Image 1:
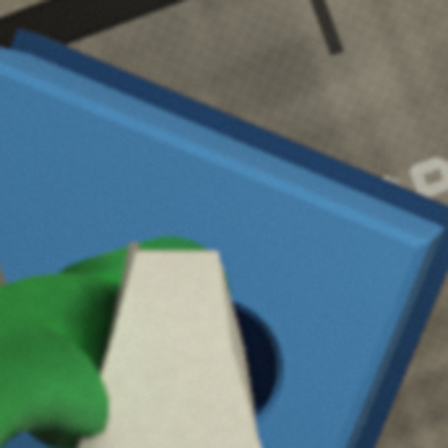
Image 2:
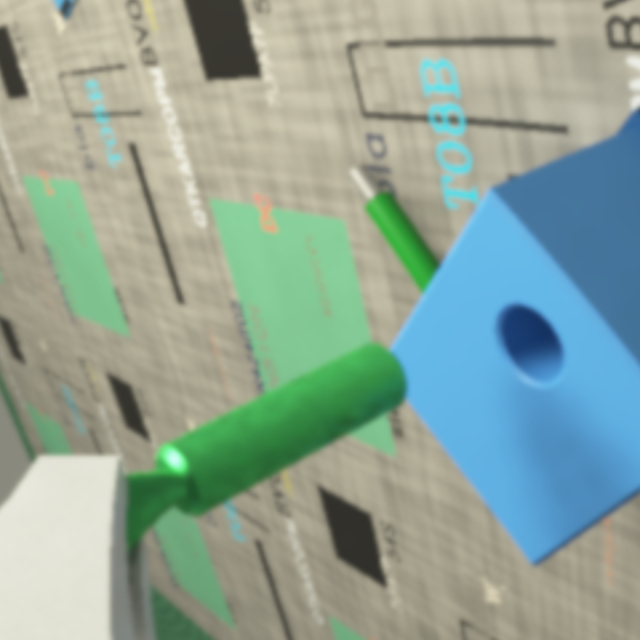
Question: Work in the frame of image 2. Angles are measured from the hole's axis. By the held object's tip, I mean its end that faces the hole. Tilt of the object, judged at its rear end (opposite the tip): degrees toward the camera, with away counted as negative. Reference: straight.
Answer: 3°
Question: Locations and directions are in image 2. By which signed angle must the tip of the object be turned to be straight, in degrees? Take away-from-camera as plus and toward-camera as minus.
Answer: -3°
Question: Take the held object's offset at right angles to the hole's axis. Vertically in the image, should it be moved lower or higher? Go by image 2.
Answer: Lower
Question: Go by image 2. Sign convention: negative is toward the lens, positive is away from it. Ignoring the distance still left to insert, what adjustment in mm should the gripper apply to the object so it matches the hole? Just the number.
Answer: -5.7
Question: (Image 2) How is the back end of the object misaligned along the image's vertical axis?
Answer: Tilted up
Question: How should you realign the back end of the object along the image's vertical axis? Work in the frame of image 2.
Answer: Tilt it down
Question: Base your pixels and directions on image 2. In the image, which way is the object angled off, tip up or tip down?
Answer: Tip down
